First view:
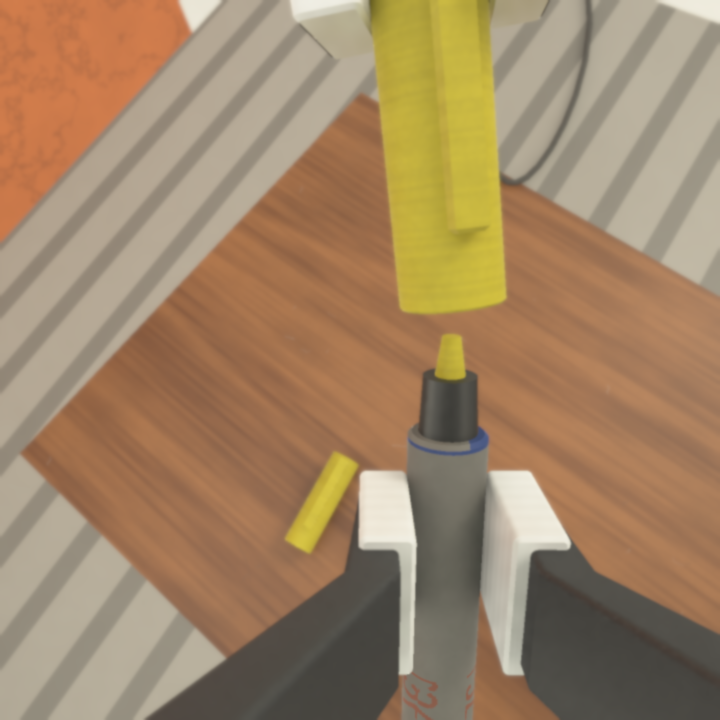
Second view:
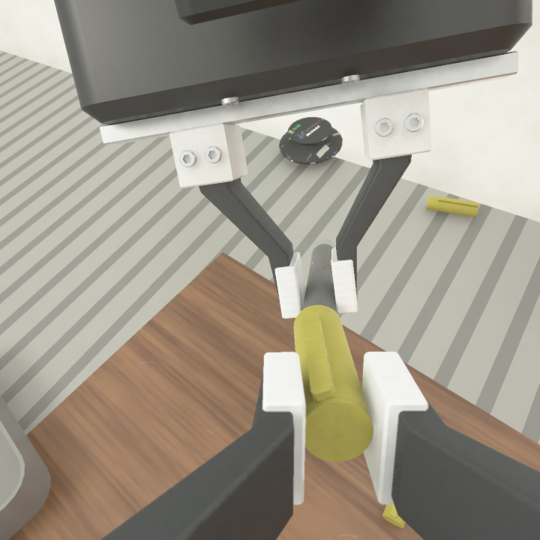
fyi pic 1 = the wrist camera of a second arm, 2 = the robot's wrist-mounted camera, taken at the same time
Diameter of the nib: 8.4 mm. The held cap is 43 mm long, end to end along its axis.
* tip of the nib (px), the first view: [451, 336]
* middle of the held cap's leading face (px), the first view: [452, 304]
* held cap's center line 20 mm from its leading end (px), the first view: [438, 129]
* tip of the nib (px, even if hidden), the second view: [317, 342]
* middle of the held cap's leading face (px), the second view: [317, 326]
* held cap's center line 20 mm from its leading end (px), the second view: [324, 365]
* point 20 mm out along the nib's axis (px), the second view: [314, 380]
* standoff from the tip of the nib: 5.7 mm
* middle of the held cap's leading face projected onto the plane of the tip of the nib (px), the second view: [318, 317]
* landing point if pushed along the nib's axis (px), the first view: [450, 350]

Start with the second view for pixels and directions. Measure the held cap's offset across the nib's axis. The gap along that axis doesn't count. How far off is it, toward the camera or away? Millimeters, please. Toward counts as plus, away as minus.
+7.7 mm

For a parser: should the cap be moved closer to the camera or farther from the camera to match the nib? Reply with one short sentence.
It should be moved farther from the camera.

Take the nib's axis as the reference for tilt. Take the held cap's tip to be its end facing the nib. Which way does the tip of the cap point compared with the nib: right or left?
Left

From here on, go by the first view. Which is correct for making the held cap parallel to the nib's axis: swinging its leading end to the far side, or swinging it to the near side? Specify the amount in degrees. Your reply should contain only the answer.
1 deg to the far side

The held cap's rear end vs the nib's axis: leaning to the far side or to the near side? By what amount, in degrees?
1 deg to the far side

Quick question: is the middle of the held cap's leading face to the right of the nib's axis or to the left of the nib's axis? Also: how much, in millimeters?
0.1 mm left
